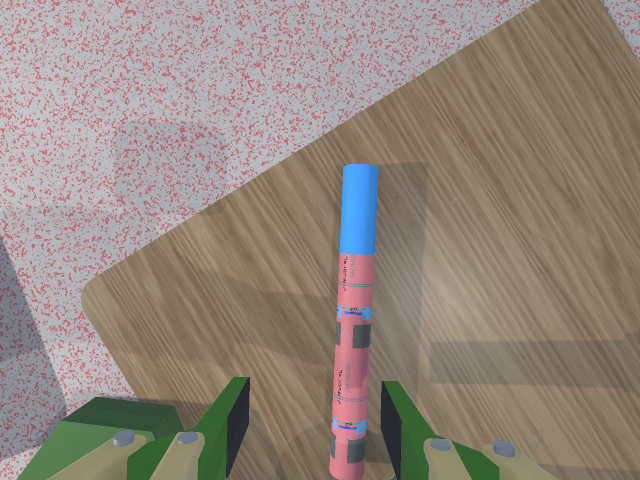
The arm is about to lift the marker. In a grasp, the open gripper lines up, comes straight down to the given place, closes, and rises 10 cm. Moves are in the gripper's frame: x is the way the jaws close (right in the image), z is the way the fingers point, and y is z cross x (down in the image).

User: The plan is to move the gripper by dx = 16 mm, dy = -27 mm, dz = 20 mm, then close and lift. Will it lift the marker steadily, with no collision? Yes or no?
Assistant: No
